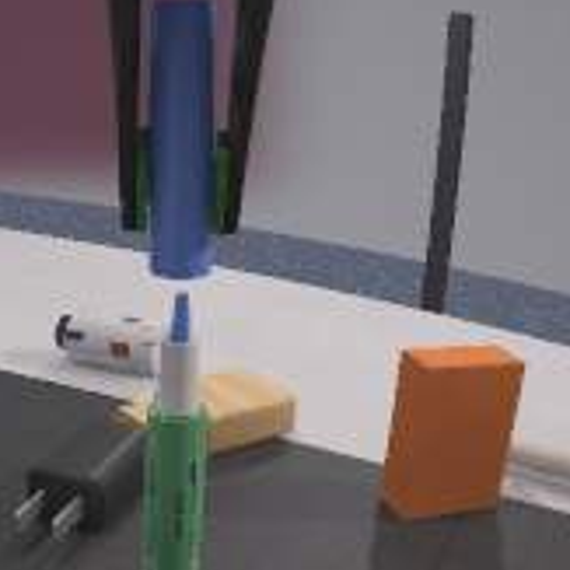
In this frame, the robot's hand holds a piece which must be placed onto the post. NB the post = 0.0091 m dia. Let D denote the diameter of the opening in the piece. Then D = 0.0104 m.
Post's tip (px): (182, 293)
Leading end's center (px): (180, 271)
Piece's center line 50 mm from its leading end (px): (181, 27)
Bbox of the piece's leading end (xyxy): [149, 263, 211, 280]
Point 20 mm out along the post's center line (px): (186, 197)
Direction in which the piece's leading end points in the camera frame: [0.00, 0.88, 0.47]
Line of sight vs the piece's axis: 75°
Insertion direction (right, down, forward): [-0.02, 0.89, 0.45]
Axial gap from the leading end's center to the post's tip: 4 mm
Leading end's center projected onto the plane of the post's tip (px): (179, 290)
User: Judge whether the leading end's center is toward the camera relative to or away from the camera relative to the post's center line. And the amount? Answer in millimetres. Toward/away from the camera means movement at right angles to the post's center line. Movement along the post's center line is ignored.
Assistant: Hard to tell from this view: probably between 7 mm toward and 5 mm away. A closer look or another angle would help.
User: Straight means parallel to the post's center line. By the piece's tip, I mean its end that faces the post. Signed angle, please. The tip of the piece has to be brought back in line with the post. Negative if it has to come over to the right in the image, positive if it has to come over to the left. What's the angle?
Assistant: 2°
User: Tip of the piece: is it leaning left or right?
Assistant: Right.
